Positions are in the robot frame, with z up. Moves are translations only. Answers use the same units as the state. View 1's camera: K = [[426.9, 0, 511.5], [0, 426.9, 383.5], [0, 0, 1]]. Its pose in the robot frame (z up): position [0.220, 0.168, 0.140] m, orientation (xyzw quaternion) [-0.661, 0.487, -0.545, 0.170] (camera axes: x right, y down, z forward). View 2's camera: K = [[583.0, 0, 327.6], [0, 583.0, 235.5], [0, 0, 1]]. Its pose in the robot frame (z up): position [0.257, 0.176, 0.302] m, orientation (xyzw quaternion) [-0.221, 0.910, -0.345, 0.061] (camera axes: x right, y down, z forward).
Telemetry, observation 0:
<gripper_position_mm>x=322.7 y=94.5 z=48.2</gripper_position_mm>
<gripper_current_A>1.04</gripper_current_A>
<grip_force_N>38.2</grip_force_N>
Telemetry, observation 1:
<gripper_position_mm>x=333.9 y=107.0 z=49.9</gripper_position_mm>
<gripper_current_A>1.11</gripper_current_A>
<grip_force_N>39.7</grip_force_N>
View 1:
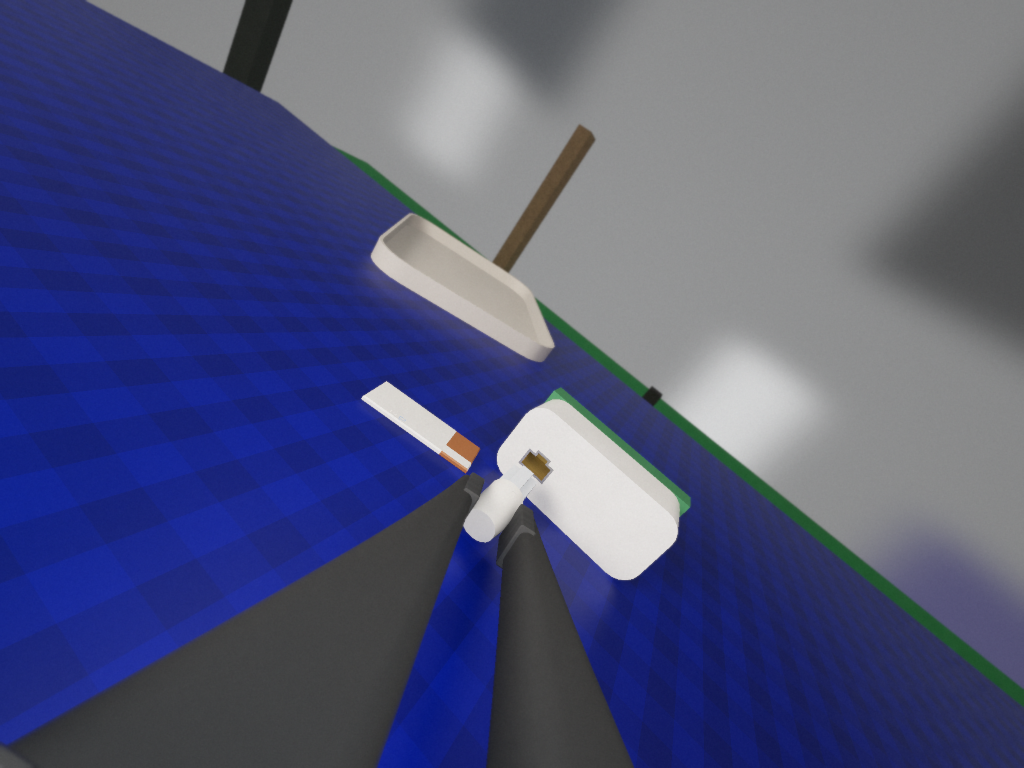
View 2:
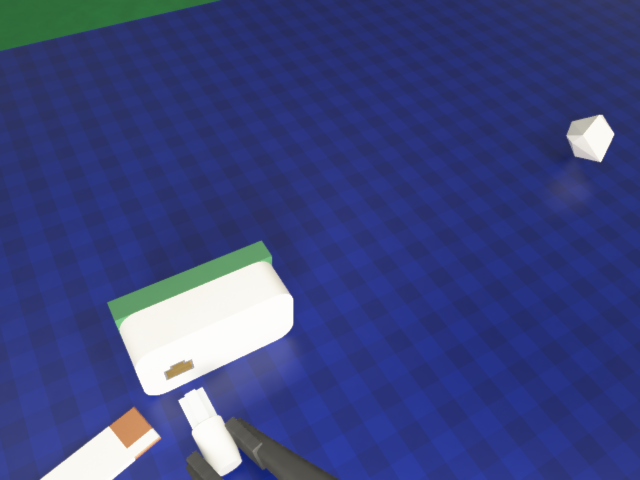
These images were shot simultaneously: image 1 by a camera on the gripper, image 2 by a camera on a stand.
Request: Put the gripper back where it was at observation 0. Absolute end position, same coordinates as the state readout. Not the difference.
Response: x=322.7 y=94.5 z=48.2
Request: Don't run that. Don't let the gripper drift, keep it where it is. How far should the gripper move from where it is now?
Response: x=0.0 y=0.0 z=0.0
